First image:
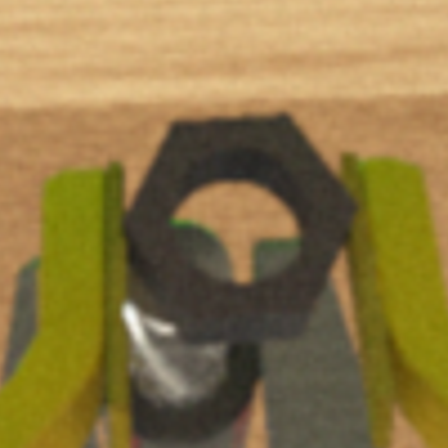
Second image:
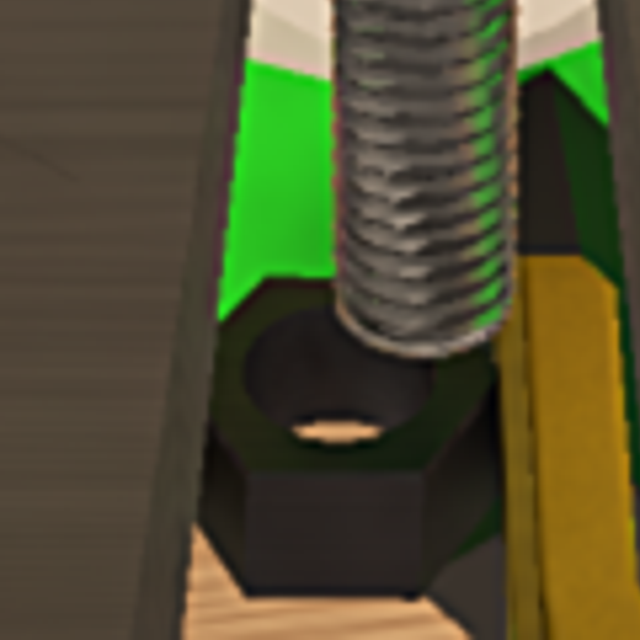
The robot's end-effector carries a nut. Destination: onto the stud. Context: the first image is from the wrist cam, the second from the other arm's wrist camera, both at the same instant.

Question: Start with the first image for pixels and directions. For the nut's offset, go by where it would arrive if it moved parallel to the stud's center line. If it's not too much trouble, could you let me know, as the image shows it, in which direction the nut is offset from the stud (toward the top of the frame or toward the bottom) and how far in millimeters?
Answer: Toward the top of the frame, 1.0 mm
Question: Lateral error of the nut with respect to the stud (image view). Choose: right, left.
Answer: Right
